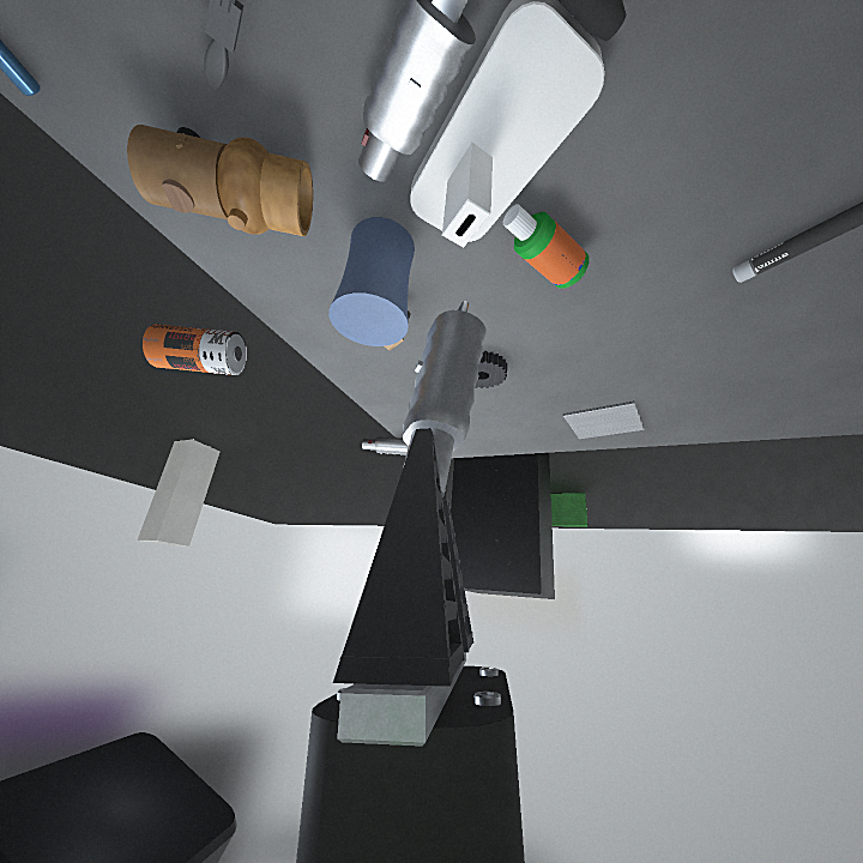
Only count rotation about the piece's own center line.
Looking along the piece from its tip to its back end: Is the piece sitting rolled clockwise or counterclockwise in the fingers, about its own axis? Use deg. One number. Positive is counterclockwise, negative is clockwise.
27
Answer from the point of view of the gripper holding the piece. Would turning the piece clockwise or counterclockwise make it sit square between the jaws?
Counterclockwise
